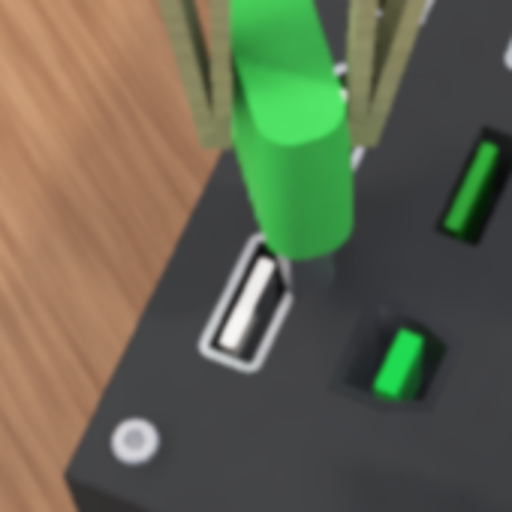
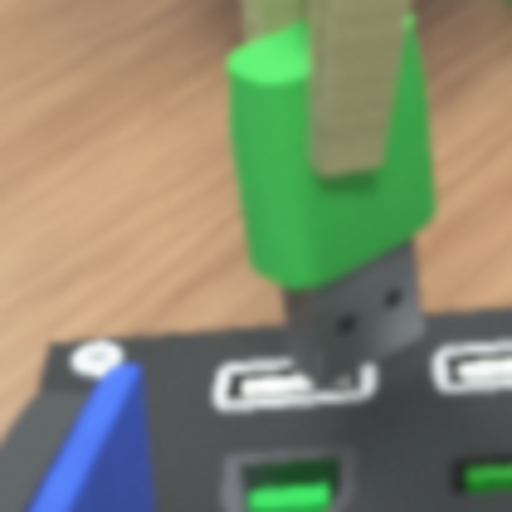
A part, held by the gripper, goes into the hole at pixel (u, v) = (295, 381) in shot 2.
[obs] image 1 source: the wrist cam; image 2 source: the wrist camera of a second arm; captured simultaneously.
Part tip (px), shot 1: (295,236)
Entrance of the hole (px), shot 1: (255,302)
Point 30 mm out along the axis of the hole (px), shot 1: (236,143)
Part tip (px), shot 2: (359,354)
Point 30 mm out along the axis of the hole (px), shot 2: (252,88)
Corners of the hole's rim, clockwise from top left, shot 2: (227,371), (364,360), (364,392), (223,404)
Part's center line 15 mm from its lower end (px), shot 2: (342,211)
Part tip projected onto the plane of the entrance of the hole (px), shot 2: (363,387)
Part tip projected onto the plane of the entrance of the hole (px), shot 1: (296,254)
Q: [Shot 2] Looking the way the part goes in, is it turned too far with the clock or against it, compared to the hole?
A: Against it
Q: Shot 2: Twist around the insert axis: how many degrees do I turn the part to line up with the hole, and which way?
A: 41°, clockwise
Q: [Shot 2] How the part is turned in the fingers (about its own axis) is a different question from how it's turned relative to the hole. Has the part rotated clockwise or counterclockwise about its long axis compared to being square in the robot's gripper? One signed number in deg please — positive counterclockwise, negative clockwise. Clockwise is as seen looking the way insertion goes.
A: 15
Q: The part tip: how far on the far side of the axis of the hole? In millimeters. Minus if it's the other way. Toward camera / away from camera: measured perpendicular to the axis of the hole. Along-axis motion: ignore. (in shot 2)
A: -2.2
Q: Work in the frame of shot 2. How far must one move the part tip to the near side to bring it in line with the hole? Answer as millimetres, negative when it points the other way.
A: -2.2
